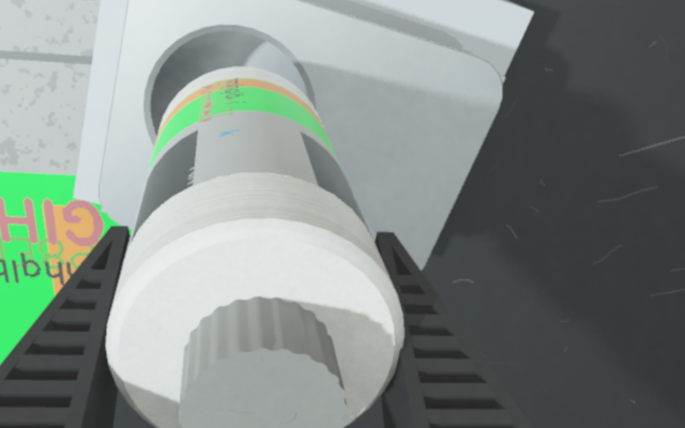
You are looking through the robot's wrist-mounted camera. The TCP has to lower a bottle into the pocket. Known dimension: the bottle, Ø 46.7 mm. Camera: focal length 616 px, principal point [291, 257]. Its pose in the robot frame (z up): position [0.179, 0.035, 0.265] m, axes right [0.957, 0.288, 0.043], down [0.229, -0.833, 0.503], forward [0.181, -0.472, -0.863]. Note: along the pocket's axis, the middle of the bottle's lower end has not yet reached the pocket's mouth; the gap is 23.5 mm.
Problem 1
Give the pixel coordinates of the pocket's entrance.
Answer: [230, 114]

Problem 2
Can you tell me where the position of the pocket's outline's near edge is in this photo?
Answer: [238, 32]

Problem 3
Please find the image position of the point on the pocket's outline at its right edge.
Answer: [308, 124]

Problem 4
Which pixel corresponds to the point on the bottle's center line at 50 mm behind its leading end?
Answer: [249, 232]

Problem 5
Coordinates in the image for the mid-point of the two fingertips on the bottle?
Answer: [253, 245]

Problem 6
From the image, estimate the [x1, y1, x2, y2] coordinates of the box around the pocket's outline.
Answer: [150, 32, 309, 187]

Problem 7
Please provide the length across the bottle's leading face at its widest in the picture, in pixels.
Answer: 151 px

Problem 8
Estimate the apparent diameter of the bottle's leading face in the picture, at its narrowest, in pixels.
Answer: 143 px

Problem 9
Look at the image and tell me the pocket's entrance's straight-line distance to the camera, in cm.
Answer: 19.9 cm

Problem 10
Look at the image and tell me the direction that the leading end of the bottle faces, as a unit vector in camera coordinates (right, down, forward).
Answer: [-0.10, -0.51, 0.86]

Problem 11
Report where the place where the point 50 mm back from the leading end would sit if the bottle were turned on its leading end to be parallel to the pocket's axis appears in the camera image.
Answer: [236, 231]

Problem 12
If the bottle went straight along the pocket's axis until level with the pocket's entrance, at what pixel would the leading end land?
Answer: [244, 123]

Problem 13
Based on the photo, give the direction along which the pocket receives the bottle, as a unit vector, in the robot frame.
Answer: [0.00, 0.00, -1.00]

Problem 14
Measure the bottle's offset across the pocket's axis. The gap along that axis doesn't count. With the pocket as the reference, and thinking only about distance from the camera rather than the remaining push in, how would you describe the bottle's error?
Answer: Further from the camera than the target

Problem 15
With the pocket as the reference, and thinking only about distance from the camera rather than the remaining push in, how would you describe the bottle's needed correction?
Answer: Closer to the camera

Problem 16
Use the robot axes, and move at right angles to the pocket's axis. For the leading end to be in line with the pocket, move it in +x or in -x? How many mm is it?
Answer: -x, 5 mm

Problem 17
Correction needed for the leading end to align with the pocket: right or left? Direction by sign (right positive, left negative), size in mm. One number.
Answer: -5

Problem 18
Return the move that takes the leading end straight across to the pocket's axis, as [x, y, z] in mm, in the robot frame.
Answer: [-4.8, 1.4, 0.0]

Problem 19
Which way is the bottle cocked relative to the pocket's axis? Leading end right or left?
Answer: Left

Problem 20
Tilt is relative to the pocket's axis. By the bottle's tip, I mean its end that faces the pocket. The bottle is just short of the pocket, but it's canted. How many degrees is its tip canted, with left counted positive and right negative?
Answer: +3°
